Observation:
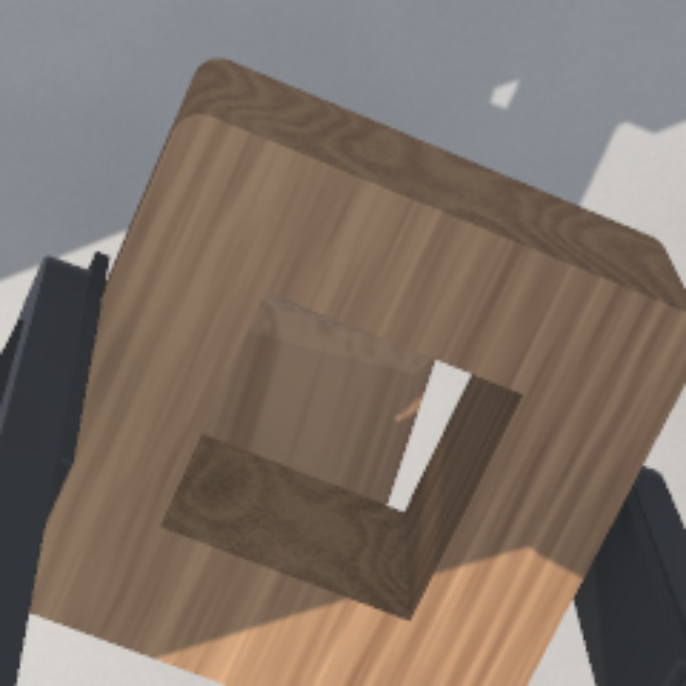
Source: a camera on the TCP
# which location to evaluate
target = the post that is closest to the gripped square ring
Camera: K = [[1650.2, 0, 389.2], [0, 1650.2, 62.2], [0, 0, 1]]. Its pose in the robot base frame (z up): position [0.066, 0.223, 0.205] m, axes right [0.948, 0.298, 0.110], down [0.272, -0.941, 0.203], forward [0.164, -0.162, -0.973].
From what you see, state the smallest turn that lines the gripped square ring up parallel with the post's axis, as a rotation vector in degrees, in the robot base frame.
[-4, 4, 0]
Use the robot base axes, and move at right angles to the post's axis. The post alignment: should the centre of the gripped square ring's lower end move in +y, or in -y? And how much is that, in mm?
8.8 mm -y
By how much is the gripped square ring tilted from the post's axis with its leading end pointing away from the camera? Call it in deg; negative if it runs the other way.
-2
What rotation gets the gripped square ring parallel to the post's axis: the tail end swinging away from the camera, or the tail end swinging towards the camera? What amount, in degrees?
2° towards
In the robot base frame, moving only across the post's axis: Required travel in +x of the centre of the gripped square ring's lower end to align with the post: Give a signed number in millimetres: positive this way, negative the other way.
-1.2
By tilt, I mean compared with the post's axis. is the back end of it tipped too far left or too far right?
left
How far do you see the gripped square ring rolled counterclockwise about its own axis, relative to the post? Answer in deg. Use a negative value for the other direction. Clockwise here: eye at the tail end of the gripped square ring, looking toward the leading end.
-6
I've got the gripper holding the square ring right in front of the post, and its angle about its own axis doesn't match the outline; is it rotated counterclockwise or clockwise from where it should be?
It's rotated 6° clockwise from where it should be.
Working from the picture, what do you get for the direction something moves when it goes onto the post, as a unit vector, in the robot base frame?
[0.00, 0.00, -1.00]
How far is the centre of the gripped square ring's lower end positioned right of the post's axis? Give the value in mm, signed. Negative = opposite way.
+4.9
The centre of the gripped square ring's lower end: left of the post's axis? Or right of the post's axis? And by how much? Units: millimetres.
4.9 mm right
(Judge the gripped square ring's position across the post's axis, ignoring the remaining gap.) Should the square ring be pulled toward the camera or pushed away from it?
pushed
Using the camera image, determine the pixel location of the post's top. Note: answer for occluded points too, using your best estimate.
(298, 436)
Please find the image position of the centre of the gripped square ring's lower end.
(341, 367)
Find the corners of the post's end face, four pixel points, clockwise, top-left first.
(235, 328), (414, 374), (359, 540), (182, 498)
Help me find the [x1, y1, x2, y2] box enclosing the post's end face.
[182, 328, 414, 540]
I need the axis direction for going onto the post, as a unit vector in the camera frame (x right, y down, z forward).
[-0.11, -0.20, 0.97]
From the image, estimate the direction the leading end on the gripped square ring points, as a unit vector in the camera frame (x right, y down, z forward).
[-0.02, -0.25, 0.97]
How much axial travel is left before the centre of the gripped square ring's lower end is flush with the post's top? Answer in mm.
3.3 mm
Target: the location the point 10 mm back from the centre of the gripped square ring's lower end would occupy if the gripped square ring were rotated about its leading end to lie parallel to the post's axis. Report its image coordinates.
(351, 412)
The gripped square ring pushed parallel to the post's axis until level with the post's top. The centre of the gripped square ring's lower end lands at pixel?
(338, 353)
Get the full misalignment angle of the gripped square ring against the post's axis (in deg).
6
